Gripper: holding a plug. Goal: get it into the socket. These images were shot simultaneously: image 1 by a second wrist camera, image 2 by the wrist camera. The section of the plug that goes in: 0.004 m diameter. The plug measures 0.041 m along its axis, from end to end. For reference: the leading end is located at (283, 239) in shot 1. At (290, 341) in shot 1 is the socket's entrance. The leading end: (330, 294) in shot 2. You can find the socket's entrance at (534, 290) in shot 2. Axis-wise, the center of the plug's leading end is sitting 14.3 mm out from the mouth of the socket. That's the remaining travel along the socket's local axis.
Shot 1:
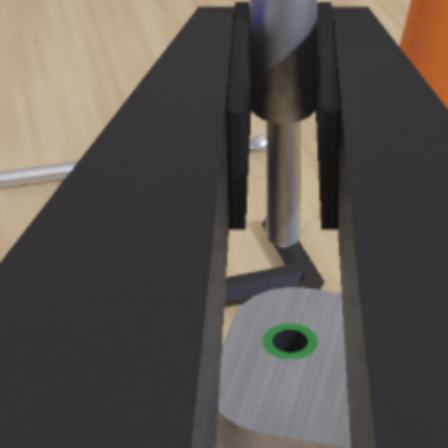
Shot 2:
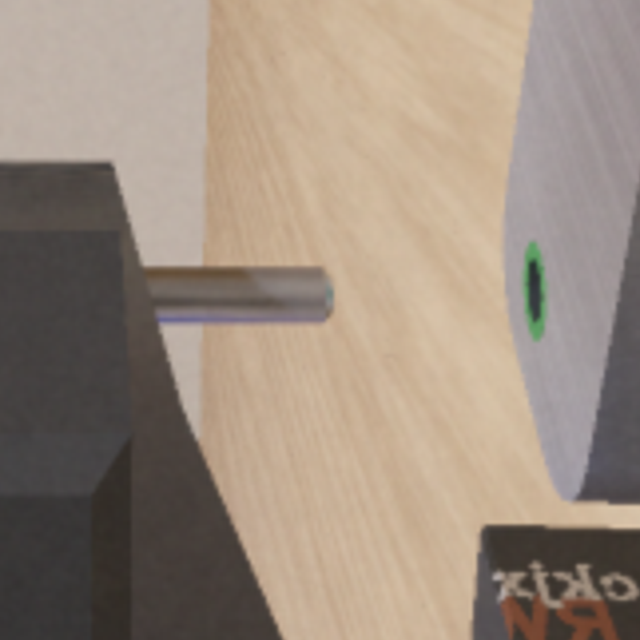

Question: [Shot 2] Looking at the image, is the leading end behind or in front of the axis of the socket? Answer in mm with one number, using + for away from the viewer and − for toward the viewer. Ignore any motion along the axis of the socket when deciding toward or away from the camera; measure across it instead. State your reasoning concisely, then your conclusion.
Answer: Shot 2: leading end at (330, 294), socket at (534, 290)
Shot 1: leading end at (283, 239), socket at (290, 341)
Let g be the gap along the axis, d the offset away from shot 2's camera, and s the offset downward in shot 2
s ≈ 0.7 mm
In shot 2 it looks 14.1 mm out along the axis: 0.97 g + 0.22 d = 14.1
In shot 1 it looks -1.1 mm across the axis (right is positive): -0.52 d - 0.86 s = -1.1
Solving: g = 14.3 mm, d = 1.0 mm
Answer: 1.0
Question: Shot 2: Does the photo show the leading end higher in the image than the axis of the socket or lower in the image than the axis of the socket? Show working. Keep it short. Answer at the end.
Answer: Leading end at (330, 294), socket at (534, 290)
Gap along the axis ≈ 14.3 mm
Pushed straight in, it lands at (532, 300)
Its miss has a component of 9.9 px toward the bottom of the picture
Scale that way ≈ 14.77 px/mm
Offset = 9.9 / 14.77 = 0.7 mm
Answer: Lower
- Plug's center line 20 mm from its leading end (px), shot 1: (283, 91)
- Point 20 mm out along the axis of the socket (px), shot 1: (293, 201)
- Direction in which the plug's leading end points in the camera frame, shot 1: [0.00, 0.91, 0.41]
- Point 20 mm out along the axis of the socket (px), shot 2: (251, 282)
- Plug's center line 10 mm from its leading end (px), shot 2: (190, 294)
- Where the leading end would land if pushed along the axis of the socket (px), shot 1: (281, 338)
